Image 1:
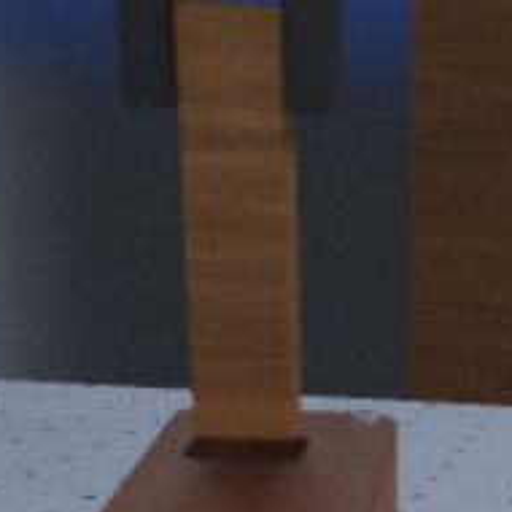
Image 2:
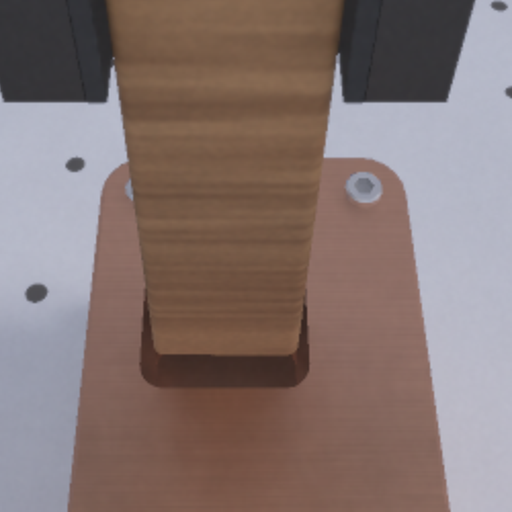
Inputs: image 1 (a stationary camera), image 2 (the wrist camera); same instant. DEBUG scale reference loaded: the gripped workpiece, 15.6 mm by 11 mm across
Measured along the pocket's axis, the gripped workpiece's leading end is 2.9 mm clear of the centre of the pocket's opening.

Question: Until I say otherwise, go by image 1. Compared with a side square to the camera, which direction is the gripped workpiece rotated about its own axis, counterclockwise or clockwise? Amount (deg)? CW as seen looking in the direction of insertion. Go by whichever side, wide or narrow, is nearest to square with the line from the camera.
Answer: Clockwise, 10°
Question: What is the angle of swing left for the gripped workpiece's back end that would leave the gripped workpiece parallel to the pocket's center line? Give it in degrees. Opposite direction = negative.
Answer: 0
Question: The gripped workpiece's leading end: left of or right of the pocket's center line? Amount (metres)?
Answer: 0.000 m
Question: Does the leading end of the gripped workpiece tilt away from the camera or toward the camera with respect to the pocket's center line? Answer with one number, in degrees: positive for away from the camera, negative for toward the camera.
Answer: 0
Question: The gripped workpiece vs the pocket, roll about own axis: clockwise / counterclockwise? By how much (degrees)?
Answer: 0°
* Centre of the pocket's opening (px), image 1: x=247, y=447
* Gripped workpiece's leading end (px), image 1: x=248, y=427
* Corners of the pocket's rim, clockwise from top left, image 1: x=196, y=432, x=311, y=436, x=300, y=462, x=179, y=458
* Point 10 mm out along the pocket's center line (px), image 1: x=244, y=386
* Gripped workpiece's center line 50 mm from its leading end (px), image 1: x=237, y=98
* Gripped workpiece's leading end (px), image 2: x=226, y=306
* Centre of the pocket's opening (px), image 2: x=224, y=325
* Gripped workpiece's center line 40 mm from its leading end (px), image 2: x=225, y=86
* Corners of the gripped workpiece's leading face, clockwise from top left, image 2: x=158, y=261, x=294, y=261, x=298, y=354, x=153, y=354
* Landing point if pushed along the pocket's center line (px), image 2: x=226, y=317
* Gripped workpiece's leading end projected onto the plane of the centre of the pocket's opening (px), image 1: x=249, y=445
